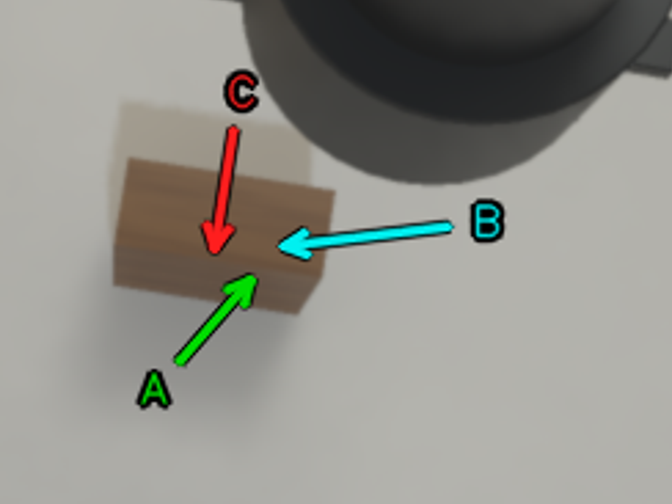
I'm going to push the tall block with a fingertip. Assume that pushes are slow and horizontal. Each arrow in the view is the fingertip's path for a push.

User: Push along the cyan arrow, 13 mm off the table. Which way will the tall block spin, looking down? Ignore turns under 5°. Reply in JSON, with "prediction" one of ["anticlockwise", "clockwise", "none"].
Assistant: {"prediction": "none"}
